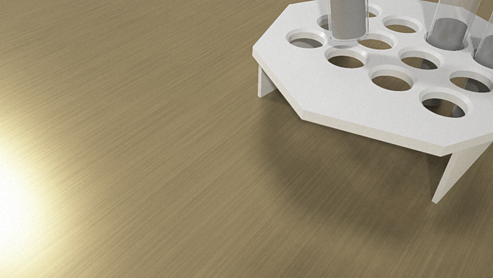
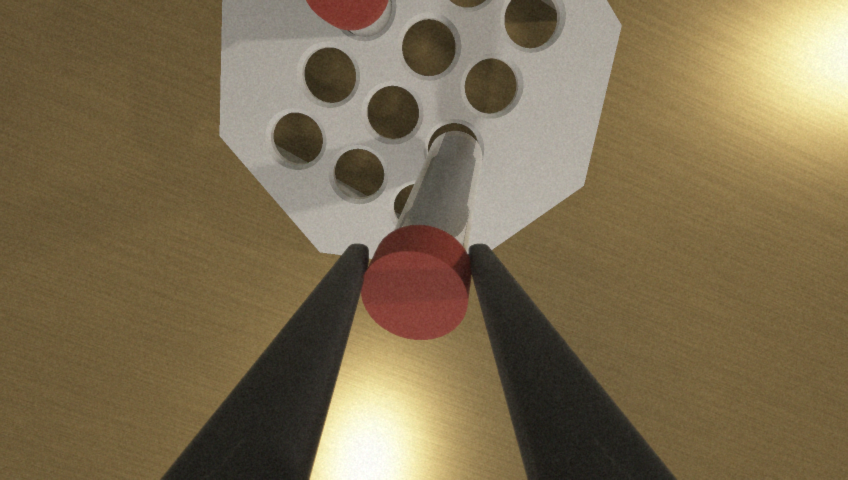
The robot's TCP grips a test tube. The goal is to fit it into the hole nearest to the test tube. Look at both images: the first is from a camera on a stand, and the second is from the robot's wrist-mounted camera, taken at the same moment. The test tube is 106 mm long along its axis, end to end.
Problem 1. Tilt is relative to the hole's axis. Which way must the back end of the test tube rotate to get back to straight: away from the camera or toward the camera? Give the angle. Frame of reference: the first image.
Toward the camera, 10°
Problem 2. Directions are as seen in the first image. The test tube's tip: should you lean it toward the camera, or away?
away
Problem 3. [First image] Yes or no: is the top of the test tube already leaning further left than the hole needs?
yes
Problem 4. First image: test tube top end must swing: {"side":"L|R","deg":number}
{"side":"R","deg":12}
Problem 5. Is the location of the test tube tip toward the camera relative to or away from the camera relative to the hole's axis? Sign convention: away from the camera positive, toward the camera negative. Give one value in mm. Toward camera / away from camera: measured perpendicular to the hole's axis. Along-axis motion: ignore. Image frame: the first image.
0.1
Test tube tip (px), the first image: (349,36)
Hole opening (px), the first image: (346,56)
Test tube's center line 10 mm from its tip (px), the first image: (348,20)
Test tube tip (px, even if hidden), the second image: (455,156)
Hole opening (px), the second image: (453,149)
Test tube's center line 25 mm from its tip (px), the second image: (449,177)
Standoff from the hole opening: 13.6 mm
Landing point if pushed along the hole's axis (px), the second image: (453,152)
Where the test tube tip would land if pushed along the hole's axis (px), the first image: (345,56)
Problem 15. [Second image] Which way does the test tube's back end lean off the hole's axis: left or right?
Left
